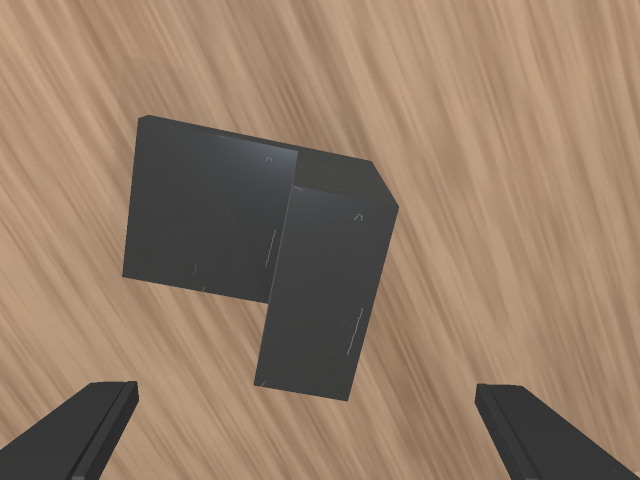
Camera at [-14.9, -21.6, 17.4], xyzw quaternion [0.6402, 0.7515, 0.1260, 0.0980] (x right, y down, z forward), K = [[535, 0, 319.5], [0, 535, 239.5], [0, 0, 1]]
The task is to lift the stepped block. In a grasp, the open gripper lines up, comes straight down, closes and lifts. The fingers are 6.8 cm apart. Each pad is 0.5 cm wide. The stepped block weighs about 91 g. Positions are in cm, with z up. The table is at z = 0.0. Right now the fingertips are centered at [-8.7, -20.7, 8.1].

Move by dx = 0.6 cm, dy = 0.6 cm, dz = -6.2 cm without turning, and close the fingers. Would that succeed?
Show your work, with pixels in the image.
Open fingertips: [217, 295] and [432, 297]
Their height above the table: 1.9 cm
Way in: clear.
The fingers overlap it by 4.0 cm from their tips.
Width at the pads: 2.4 cm
Once gripped, the pads press on it about 5° from head-on.
Weight: about 91 g
Center of mass: [287, 244], 2.0 cm horizontally from the middle of where it's gripped
The pads can hold that.
Answer: Yes.
